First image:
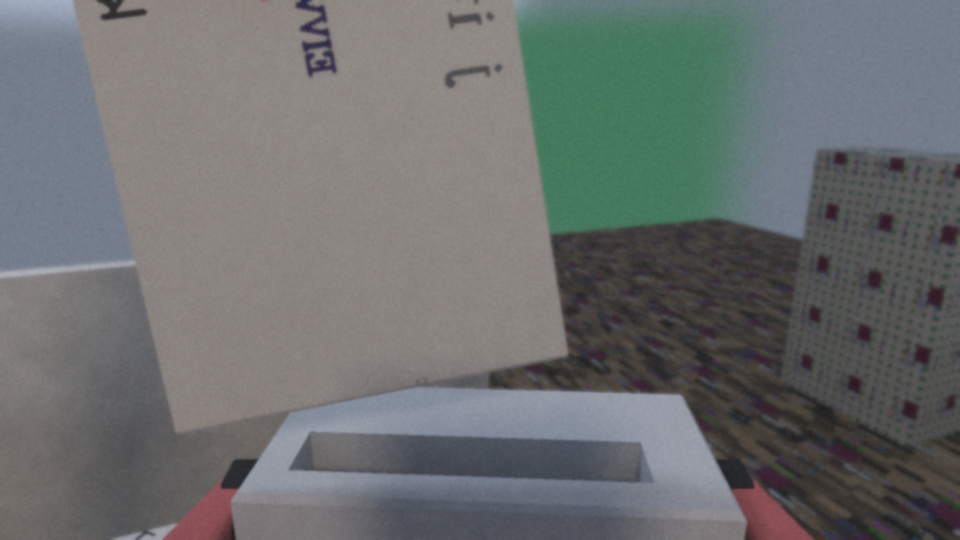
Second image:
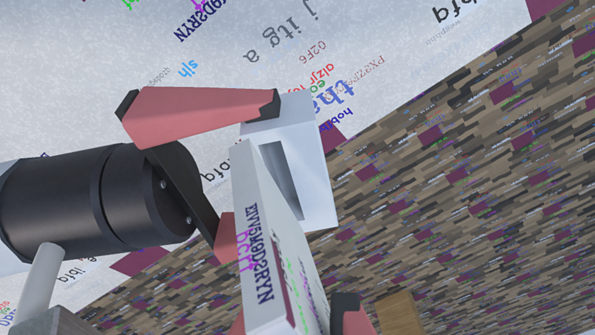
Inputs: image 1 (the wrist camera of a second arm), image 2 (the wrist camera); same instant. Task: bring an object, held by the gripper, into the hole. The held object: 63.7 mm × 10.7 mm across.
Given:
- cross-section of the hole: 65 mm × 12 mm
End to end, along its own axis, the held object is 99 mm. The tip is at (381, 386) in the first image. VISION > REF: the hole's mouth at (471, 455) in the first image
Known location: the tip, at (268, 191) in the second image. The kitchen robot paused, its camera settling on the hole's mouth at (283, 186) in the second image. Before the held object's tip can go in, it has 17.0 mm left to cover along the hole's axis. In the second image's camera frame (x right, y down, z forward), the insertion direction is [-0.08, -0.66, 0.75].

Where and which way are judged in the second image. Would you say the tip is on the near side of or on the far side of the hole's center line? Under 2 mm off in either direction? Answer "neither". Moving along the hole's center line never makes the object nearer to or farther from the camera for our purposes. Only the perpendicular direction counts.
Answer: Near side
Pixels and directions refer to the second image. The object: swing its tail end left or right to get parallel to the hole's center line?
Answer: Left
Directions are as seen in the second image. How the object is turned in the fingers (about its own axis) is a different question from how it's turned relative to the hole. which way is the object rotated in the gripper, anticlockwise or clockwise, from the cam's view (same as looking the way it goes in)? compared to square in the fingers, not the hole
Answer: anticlockwise
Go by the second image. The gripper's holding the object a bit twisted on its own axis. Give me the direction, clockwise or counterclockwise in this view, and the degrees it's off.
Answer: Counterclockwise, 24°
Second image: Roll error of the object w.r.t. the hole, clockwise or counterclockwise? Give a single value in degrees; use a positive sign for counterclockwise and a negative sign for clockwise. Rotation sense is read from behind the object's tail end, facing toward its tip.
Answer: 10
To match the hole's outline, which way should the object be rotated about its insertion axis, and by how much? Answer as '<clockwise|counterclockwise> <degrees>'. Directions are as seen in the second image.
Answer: clockwise 10
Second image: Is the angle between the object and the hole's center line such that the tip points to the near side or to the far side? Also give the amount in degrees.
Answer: Far side, 12 degrees
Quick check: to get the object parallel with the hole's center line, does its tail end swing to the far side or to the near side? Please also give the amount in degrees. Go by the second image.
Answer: Far side, 12 degrees
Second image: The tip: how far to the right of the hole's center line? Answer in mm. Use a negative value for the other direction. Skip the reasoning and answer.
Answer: -8
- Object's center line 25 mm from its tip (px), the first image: (353, 242)
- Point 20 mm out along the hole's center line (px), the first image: (470, 358)
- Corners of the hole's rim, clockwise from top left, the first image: (310, 431), (640, 442), (654, 483), (287, 470)
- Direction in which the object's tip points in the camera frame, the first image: [0.17, 0.98, 0.12]
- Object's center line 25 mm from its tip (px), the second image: (276, 222)
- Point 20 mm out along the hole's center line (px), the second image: (285, 213)
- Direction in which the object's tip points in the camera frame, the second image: [-0.21, -0.47, 0.85]
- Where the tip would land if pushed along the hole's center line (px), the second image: (268, 169)
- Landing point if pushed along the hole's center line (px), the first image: (385, 469)
